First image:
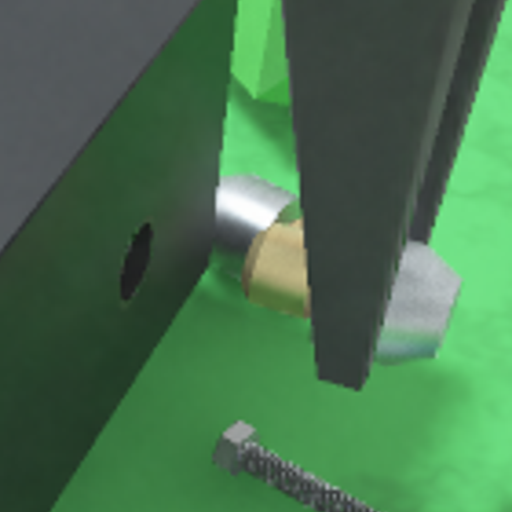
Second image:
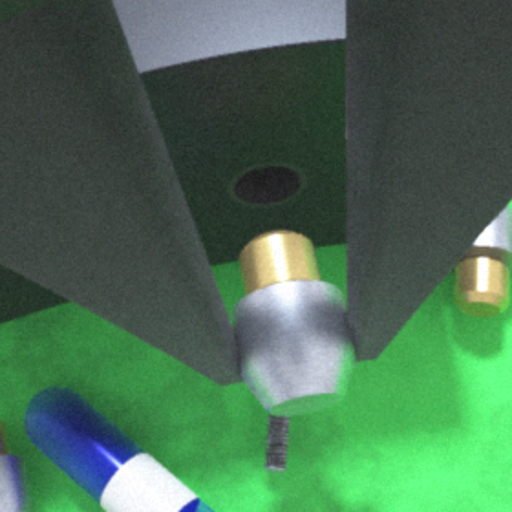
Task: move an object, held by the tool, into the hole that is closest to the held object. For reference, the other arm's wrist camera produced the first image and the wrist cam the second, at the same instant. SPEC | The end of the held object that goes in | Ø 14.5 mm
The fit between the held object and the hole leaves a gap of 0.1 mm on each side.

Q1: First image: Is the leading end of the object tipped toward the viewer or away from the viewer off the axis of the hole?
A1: toward

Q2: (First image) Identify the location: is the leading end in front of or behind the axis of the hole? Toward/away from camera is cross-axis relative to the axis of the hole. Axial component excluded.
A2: in front

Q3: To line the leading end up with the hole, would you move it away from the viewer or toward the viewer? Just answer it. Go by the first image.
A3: away

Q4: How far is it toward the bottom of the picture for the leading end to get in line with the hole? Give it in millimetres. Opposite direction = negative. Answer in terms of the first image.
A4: 6

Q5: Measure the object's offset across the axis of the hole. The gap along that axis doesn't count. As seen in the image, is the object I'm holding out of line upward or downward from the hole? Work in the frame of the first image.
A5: upward
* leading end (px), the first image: (251, 259)
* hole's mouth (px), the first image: (136, 262)
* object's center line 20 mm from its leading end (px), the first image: (365, 293)
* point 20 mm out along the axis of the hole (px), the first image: (241, 294)
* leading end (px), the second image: (274, 243)
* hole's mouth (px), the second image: (267, 185)
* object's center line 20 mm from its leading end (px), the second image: (292, 334)
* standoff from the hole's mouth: 21 mm
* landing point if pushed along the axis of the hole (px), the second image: (260, 162)
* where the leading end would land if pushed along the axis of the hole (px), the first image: (137, 225)
